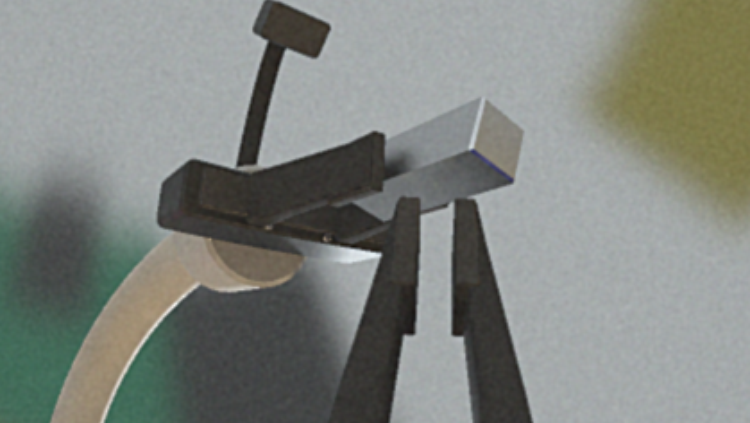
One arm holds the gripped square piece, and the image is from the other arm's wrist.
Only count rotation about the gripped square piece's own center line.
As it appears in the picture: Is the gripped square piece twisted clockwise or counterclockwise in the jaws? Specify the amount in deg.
Clockwise, 18°

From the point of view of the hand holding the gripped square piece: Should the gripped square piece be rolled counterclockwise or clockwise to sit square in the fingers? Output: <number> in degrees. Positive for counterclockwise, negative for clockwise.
-18

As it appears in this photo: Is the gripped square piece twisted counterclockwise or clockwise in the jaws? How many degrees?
Clockwise, 18°

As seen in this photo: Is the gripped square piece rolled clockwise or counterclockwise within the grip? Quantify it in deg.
Clockwise, 18°
